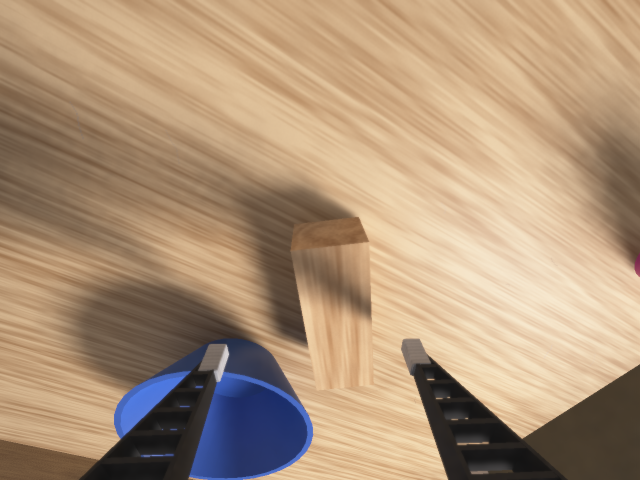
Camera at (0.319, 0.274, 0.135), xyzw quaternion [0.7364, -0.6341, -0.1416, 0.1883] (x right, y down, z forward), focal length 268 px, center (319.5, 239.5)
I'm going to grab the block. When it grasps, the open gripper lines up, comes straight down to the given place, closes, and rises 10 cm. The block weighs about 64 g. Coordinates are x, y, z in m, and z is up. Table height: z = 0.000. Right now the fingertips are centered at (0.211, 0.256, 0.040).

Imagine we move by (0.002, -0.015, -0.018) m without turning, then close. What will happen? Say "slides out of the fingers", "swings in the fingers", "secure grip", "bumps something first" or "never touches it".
secure grip

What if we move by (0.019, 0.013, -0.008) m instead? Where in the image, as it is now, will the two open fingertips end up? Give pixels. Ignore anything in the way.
(205, 306) and (383, 302)

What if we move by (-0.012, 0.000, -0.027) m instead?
(240, 327) and (382, 323)
